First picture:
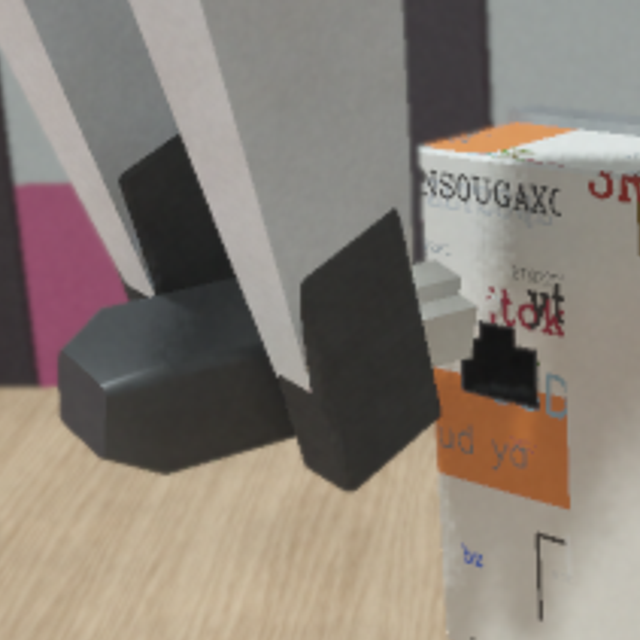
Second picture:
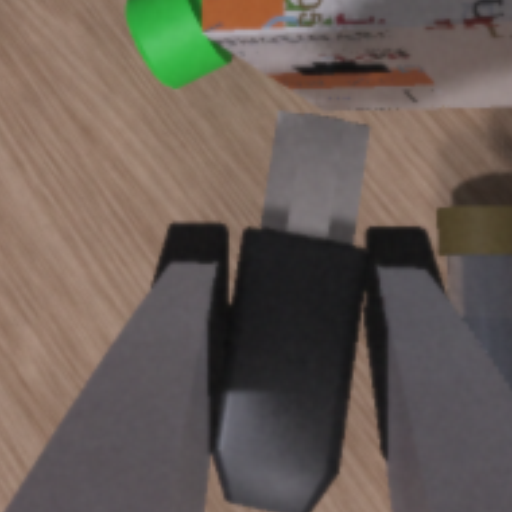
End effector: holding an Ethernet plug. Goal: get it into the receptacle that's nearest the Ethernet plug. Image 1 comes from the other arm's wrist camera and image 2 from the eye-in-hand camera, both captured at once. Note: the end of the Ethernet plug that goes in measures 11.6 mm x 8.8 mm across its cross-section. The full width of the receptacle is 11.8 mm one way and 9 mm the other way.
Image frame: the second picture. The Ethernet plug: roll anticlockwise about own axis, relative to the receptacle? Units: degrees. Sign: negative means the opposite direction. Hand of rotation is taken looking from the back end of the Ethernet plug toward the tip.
-14
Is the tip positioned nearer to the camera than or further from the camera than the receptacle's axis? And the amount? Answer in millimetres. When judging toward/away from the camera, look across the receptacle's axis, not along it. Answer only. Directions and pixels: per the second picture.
nearer, 9.2 mm
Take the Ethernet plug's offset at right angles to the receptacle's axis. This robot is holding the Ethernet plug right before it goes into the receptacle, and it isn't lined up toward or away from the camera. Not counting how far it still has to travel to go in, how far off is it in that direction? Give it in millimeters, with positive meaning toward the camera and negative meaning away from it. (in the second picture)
+9.2 mm
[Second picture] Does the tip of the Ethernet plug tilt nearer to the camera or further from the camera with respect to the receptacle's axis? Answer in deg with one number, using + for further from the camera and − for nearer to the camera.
-2
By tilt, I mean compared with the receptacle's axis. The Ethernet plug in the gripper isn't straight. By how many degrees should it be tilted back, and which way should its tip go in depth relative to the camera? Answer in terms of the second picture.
2°, tip away from the camera
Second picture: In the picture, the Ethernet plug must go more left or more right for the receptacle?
More right
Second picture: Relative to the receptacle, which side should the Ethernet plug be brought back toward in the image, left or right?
Right
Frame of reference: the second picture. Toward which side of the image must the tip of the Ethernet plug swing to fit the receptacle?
Left
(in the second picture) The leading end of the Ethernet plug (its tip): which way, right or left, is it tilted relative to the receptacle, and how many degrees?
Right, 9°
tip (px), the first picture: (445, 310)
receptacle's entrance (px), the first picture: (498, 371)
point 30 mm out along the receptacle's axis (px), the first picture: (318, 441)
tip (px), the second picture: (323, 120)
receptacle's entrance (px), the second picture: (342, 69)
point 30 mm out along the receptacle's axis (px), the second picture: (345, 295)
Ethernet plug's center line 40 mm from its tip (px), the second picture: (275, 443)
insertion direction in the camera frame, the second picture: [0.03, -0.97, 0.25]
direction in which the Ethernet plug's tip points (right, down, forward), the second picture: [0.18, -0.97, 0.19]
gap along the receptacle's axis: 8.3 mm
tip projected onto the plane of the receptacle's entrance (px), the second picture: (323, 56)
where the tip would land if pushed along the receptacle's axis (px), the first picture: (492, 294)
